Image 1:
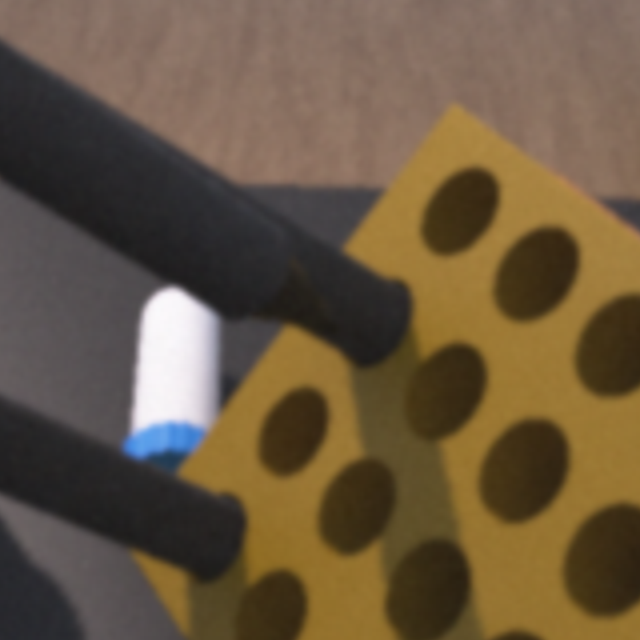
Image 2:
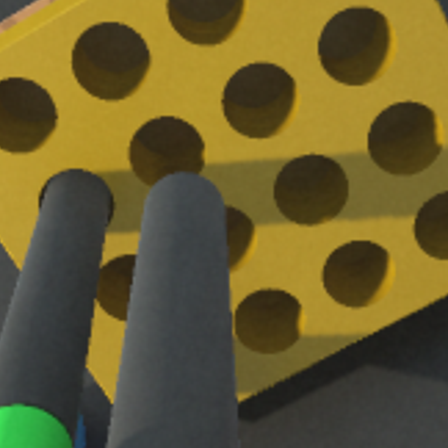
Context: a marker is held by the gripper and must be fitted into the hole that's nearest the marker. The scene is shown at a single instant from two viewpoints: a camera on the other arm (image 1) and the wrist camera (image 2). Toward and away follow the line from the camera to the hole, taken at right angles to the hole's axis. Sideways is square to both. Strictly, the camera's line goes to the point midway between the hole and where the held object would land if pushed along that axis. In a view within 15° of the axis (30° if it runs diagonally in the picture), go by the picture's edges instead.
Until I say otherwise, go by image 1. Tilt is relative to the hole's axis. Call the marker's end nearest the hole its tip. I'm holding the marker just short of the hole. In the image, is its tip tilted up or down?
Down
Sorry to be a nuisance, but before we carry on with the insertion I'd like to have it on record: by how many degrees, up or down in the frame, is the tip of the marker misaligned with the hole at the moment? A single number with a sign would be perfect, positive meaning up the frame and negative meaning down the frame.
-3°
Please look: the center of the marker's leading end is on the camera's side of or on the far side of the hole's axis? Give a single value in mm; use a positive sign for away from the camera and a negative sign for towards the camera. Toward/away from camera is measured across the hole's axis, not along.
-4.1
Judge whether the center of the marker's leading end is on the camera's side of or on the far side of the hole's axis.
camera's side
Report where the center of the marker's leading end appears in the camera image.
(335, 330)
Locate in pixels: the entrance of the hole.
(445, 391)
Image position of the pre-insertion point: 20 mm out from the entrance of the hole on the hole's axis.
(353, 336)
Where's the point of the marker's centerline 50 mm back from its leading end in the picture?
(53, 144)
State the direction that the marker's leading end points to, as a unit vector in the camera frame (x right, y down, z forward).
[0.66, 0.35, 0.67]
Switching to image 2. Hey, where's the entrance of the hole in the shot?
(167, 153)
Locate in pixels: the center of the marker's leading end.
(185, 184)
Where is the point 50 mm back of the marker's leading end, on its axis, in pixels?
(181, 281)
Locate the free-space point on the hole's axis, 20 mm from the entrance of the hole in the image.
(166, 184)
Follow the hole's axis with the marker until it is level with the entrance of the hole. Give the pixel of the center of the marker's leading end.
(184, 143)
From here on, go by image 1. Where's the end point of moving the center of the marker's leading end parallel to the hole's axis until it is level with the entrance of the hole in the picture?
(460, 404)
